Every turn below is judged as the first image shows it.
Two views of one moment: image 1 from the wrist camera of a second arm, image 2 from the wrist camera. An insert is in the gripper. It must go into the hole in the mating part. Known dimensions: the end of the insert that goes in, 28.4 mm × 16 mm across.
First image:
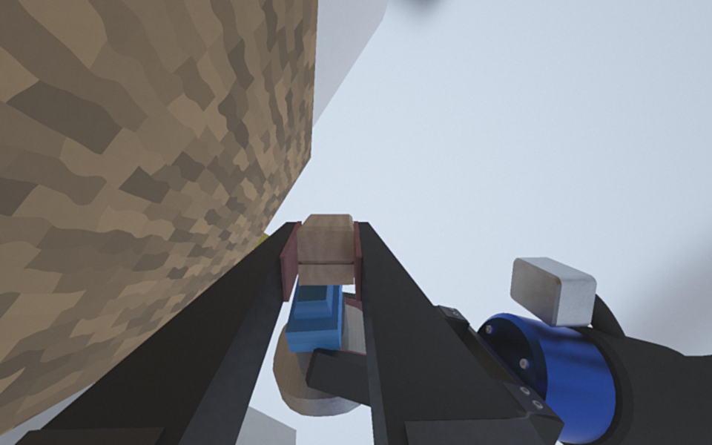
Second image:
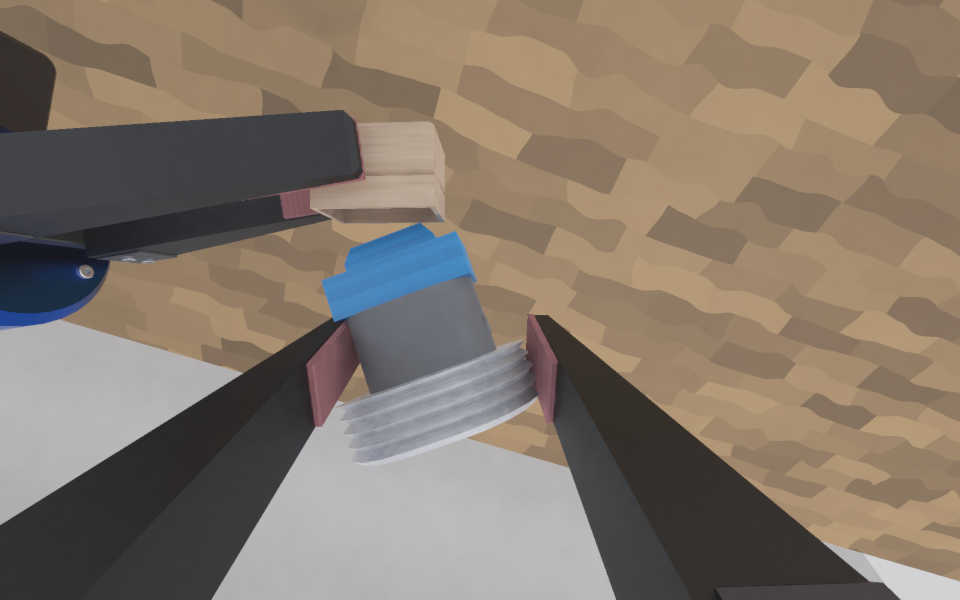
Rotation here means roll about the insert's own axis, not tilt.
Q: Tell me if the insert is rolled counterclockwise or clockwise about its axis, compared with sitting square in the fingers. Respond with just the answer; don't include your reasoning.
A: Clockwise
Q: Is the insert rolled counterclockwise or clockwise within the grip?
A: Clockwise
